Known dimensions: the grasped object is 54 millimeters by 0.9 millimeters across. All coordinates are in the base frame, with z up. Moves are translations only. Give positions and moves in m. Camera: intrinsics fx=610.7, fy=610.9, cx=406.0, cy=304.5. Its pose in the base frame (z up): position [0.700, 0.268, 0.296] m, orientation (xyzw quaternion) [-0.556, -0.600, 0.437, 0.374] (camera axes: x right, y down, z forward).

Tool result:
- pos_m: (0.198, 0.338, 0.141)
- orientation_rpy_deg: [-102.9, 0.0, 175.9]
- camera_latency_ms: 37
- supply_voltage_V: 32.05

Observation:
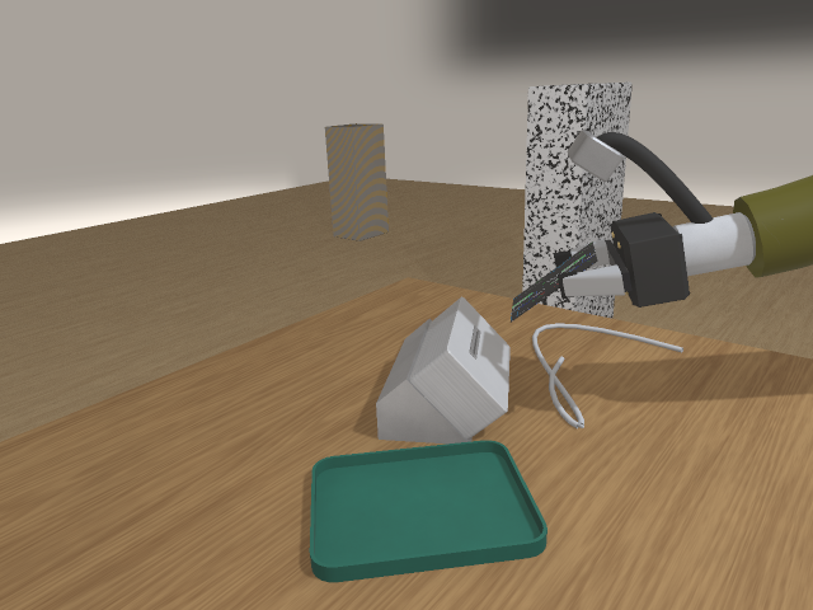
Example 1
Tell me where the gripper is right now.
(0.198, 0.338, 0.141)
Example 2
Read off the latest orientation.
[-102.9, 0.0, 175.9]
